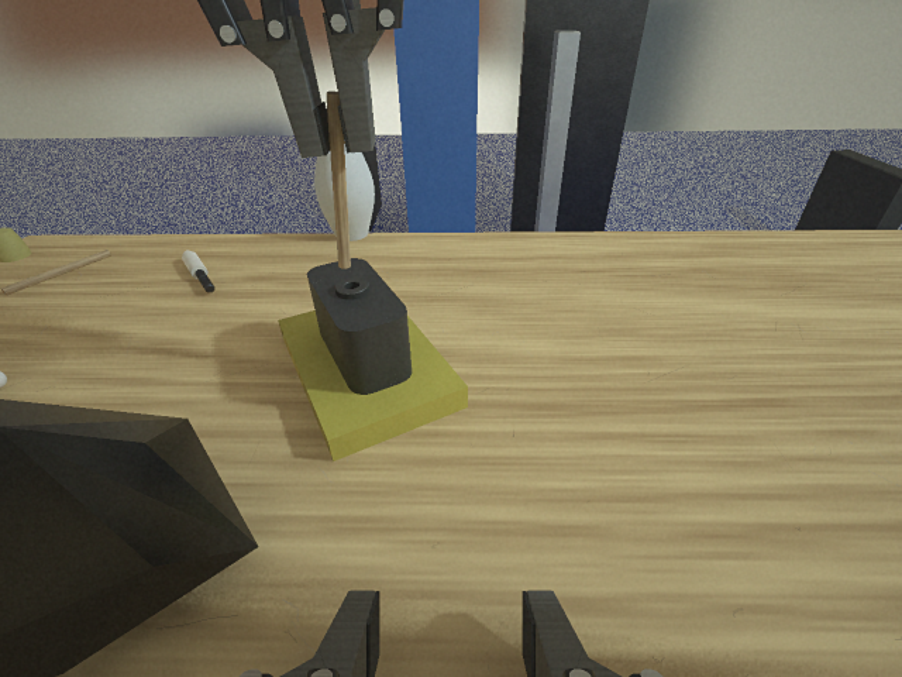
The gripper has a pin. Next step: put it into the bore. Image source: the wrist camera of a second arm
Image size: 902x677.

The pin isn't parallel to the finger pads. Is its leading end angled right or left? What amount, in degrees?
left, 10°

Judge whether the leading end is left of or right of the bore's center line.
left

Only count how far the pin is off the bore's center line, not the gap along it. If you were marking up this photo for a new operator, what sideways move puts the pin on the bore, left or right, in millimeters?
Right, 2 mm

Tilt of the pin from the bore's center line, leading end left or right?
left

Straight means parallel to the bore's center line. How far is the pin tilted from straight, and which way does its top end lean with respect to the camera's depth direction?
4 degrees, top end toward the camera

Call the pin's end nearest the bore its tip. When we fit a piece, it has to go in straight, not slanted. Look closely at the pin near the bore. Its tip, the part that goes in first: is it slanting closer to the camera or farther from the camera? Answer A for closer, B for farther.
B

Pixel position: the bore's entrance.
(351, 285)

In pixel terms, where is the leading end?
(344, 266)

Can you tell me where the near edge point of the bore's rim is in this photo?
(352, 288)

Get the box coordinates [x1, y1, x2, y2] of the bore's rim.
[344, 281, 358, 288]

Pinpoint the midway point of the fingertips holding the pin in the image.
(340, 148)

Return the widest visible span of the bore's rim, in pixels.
15 px

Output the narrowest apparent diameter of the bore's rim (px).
7 px

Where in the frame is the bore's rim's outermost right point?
(358, 284)

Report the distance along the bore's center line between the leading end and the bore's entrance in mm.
11 mm

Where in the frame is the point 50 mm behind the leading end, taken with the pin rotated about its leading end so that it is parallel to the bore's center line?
(324, 150)

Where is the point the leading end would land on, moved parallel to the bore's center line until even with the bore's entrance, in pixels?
(348, 287)
